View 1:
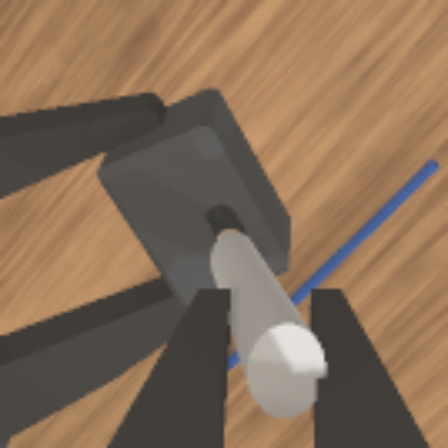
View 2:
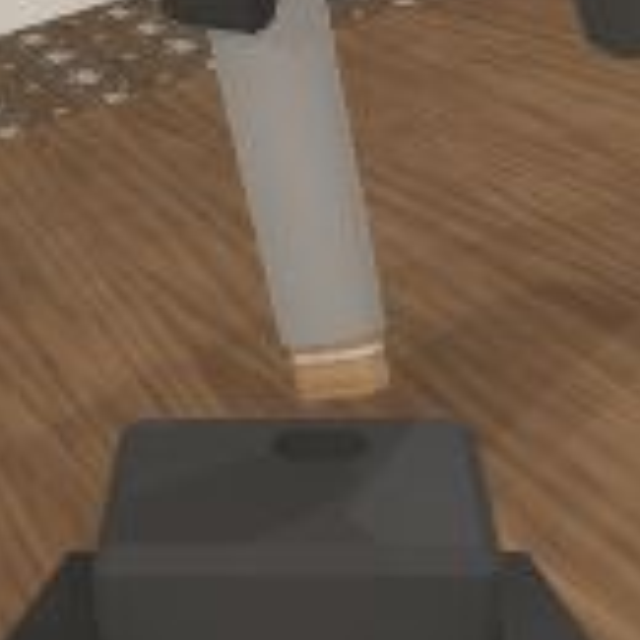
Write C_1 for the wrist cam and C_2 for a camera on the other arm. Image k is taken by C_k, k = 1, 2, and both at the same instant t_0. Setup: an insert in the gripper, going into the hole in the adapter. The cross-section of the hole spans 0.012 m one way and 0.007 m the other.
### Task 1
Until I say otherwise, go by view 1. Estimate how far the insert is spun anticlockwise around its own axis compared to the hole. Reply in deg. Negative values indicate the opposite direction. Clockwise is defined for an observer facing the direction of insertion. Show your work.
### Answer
Across its leading end, its midline runs from (217, 252) to (242, 251)
Matched to the hole, that would run from (218, 258) to (241, 245)
So it's rolled about 26° clockwise
=> -26
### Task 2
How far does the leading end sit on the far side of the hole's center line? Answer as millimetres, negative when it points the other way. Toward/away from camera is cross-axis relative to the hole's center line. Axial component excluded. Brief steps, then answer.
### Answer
View 1: leading end at (229, 252), hole at (226, 225)
View 2: leading end at (345, 391), hole at (321, 443)
Let g be the gap along the axis, d the offset away from view 1's camera, and s the offset to the right in view 1
s ≈ 1.7 mm
In view 1 it looks 5.9 mm out along the axis: 0.55 g + 0.84 d - 0.01 s = 5.9
In view 2 it looks 6.3 mm out along the axis: 0.84 g - 0.29 d + 0.46 s = 6.3
Solving: g = 7.3 mm, d = 2.2 mm
=> 2.2
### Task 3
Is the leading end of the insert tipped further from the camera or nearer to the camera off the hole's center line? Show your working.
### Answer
Leading end at (229, 252)
50 mm back along its center line: (263, 322)
If it were straight, that would be at (209, 403)
The difference has a component of 73.2 px nearer to the camera
At about 4.16 px/mm, that's 73.2 / 4.16 = 17.6 mm
Its rear end leans asin(17.6 / 50) = 21° that way, so its leading end points further from the camera
=> Further
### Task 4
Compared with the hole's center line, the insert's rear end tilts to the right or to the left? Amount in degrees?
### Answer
9 degrees right
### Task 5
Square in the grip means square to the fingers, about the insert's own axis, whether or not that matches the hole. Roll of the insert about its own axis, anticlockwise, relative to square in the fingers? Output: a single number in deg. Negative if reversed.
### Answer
1
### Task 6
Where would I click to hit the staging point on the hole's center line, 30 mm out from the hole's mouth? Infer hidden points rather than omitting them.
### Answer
(214, 302)
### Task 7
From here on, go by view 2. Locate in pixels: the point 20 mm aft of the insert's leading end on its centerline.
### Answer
(311, 228)
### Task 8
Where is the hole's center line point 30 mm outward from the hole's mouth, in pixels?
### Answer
(323, 217)
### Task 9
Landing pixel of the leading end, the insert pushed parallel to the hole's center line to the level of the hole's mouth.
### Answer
(344, 442)
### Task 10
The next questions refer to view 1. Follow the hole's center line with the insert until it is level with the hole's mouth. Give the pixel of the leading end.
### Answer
(232, 234)
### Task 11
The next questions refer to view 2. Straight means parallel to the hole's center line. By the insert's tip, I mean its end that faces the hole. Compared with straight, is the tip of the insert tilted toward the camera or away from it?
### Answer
The tip is tilted 19° toward the camera.
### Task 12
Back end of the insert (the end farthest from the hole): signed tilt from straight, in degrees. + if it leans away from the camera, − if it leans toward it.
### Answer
19°
